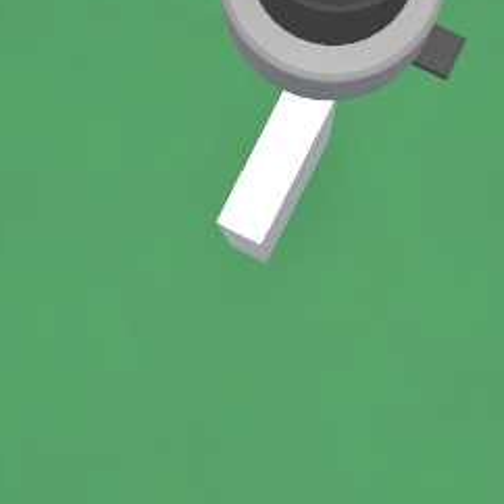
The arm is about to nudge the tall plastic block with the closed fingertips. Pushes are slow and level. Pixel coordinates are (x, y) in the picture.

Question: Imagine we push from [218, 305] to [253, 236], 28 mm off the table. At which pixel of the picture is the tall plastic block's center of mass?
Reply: [278, 176]

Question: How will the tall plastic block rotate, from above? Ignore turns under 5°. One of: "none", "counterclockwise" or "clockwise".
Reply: none
